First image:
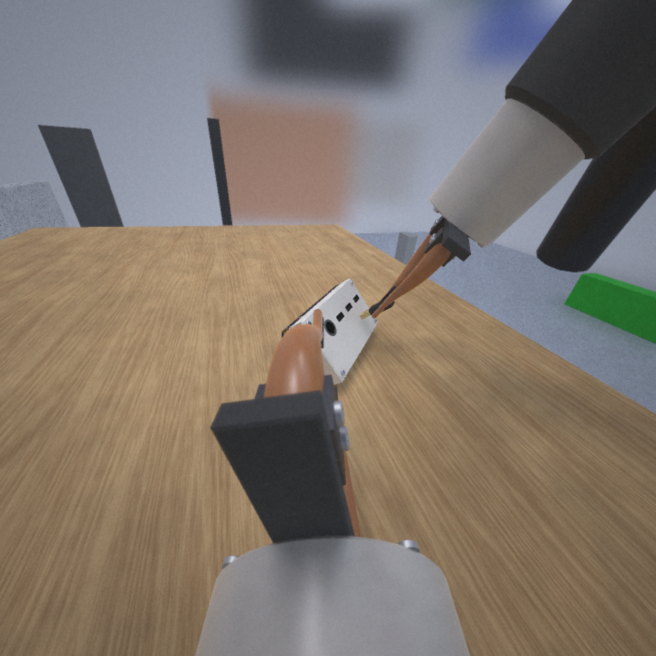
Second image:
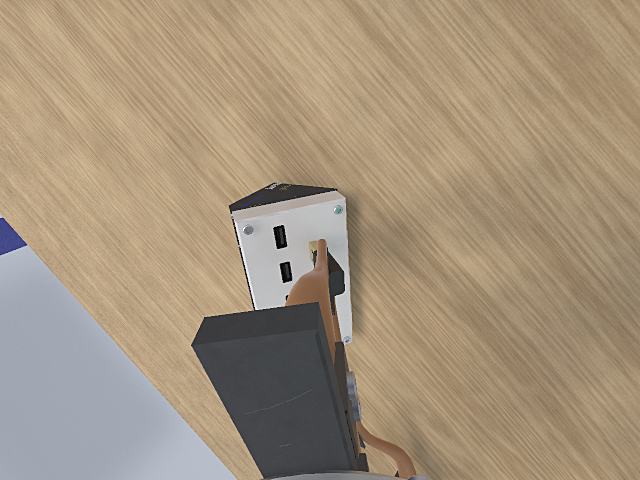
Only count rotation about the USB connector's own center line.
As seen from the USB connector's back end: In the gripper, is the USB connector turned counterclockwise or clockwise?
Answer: clockwise
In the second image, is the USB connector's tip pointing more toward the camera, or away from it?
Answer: away
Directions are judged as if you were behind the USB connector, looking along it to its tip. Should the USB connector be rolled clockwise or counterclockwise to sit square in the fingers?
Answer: counterclockwise
